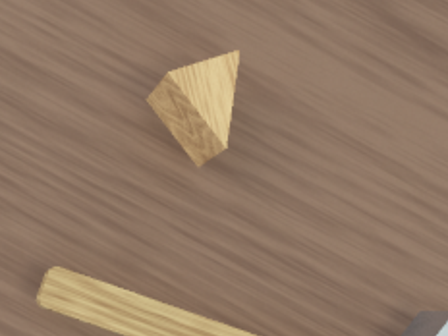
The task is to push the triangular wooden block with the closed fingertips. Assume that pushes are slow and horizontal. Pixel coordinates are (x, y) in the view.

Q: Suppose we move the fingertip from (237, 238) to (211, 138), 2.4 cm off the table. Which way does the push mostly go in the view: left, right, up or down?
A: up

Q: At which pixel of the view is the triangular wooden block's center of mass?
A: (197, 103)

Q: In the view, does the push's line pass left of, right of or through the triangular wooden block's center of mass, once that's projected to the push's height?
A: Through it

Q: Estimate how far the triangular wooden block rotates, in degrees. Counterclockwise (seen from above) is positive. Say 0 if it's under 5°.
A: 0
